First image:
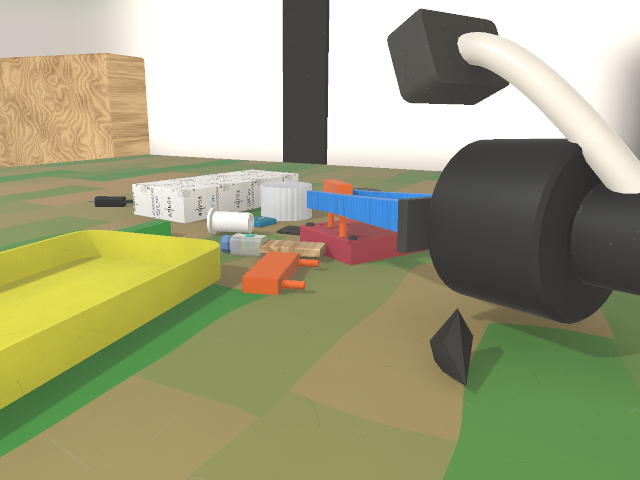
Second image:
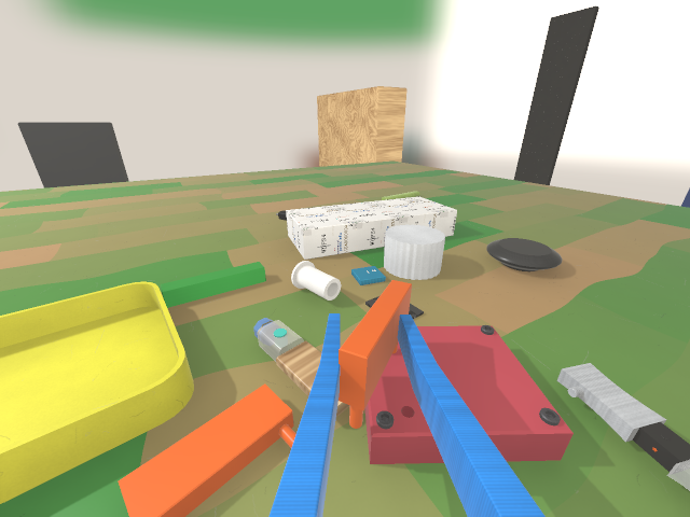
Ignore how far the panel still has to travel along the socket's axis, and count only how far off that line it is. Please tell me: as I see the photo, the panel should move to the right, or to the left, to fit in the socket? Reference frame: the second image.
To the right
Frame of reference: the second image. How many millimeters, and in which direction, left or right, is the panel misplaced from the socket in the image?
8.3 mm, left
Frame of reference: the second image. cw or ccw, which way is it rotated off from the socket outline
cw
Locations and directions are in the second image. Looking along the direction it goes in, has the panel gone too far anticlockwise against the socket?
No
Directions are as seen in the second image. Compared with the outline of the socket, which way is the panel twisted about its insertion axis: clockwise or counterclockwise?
It's twisted clockwise.
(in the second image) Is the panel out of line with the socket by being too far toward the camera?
Yes
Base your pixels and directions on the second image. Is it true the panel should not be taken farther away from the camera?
No
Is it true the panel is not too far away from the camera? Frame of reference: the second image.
Yes
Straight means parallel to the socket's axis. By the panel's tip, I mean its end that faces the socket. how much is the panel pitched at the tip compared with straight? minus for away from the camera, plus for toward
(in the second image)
+4°
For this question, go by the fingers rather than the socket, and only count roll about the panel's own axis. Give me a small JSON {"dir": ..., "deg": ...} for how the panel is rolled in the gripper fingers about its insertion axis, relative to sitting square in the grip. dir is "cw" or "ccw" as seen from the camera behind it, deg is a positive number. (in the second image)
{"dir": "cw", "deg": 26}
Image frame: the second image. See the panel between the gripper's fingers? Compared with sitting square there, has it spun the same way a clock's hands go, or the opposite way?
It has spun the same way as a clock's hands, by 26°.
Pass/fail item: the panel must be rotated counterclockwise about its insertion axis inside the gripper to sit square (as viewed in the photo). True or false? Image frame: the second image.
True
